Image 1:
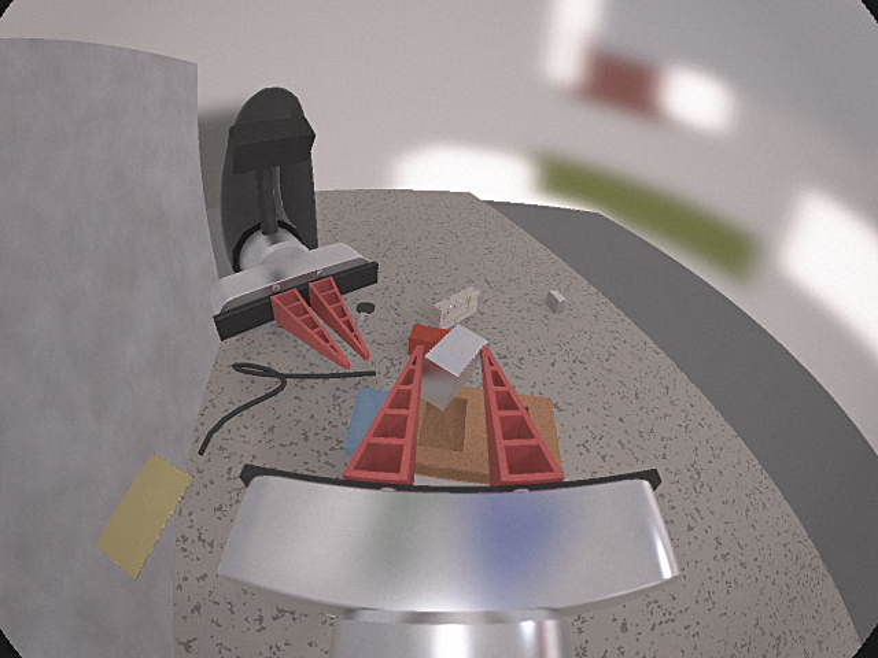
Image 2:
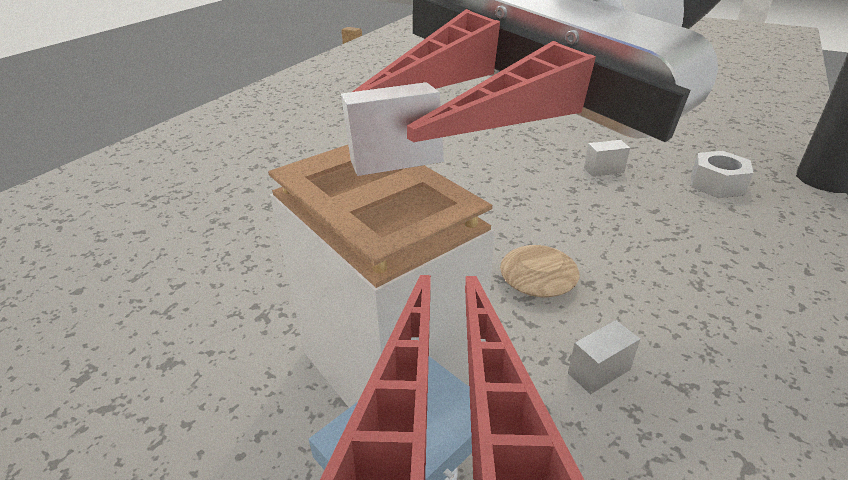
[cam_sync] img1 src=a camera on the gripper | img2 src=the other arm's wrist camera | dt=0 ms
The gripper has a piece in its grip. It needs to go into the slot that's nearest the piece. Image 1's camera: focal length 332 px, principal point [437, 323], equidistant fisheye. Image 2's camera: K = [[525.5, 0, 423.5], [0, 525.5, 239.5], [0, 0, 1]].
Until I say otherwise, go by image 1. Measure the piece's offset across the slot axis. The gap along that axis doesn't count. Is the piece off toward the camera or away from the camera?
away from the camera

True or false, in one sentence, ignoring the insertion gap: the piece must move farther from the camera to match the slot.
False, it must not move farther from the camera.

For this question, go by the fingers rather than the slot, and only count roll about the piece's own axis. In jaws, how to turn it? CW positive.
-29°

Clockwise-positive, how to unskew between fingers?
-29°

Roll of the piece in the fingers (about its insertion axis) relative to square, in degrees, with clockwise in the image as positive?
29°

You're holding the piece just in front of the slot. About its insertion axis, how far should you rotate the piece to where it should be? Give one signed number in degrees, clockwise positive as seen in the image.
-24°

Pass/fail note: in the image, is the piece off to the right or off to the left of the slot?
Off to the left

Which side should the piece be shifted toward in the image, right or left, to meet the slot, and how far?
Right, 3 mm

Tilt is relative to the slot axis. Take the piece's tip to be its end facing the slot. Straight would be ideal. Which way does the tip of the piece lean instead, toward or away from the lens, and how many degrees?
Away from the lens, 2°

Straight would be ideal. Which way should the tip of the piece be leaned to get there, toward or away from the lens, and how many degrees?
Toward the lens, 2°

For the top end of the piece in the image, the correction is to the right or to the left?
left
